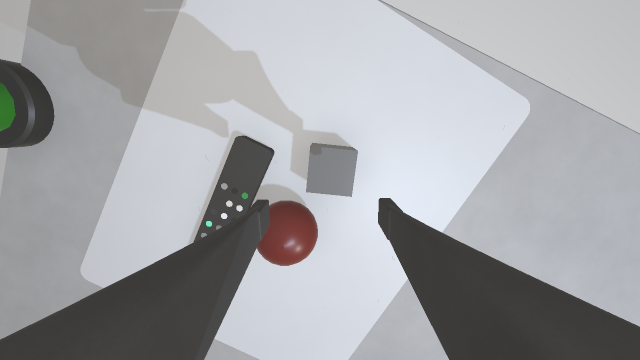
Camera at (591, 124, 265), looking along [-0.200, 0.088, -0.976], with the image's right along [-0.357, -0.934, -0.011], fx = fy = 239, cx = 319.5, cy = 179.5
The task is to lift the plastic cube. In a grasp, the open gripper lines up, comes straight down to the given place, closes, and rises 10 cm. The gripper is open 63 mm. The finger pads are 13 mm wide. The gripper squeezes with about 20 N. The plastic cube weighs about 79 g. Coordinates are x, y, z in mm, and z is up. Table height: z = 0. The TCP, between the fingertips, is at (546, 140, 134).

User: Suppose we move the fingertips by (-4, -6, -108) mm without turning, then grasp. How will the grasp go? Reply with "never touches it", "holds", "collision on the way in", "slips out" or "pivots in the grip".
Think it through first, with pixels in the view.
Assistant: Open fingertips: (299, 177) and (360, 176)
Their height above the table: 26 mm
Way in: clear.
The fingers overlap it by 19 mm from their tips.
Width at the pads: 45 mm
Once gripped, the pads press on it about 5° from head-on.
Weight: about 79 g
Center of mass: (330, 167), 8 mm horizontally from the middle of where it's gripped
The pads can hold that.
Answer: holds
